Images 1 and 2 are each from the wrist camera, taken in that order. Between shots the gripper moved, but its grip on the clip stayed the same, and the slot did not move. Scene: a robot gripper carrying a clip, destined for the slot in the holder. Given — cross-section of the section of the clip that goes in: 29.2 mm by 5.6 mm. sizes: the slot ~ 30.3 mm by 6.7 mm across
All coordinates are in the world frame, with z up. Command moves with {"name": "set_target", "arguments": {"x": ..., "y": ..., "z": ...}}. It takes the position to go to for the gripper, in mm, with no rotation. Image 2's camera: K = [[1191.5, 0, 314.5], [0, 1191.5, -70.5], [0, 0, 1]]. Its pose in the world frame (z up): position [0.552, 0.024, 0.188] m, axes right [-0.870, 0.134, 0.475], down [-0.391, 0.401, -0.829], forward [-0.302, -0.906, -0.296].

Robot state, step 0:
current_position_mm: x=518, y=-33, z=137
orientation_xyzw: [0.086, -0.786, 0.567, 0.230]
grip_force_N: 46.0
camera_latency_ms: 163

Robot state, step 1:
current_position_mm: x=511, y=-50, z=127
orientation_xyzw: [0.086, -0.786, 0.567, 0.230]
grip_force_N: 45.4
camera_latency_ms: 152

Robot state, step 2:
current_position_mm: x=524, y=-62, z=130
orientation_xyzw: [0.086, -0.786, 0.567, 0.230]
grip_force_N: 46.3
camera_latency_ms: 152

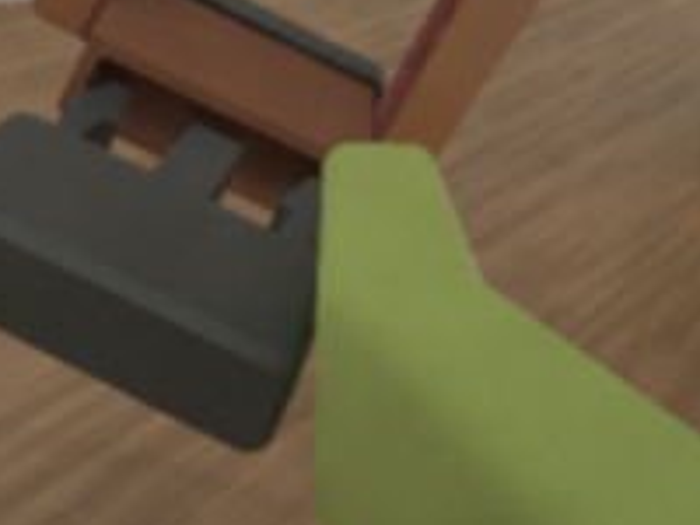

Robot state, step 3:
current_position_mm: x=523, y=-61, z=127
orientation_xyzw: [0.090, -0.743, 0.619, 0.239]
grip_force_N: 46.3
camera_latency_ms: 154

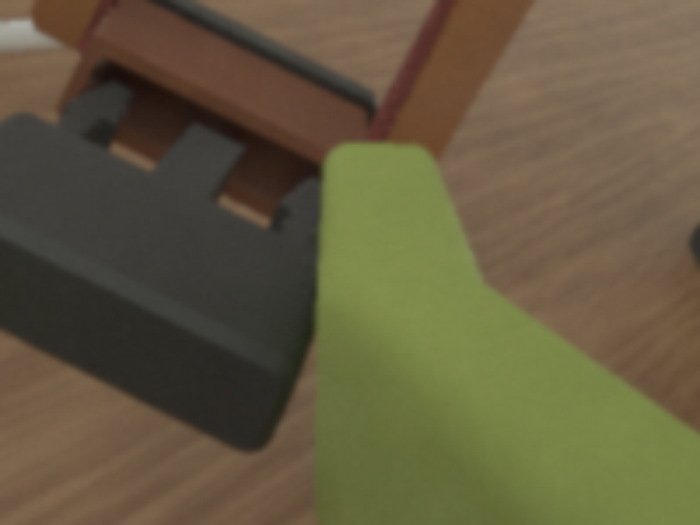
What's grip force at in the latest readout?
46.3 N

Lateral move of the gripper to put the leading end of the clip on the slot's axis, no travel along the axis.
{"name": "set_target", "arguments": {"x": 523, "y": -61, "z": 127}}

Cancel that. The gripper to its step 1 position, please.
{"name": "set_target", "arguments": {"x": 511, "y": -50, "z": 127}}
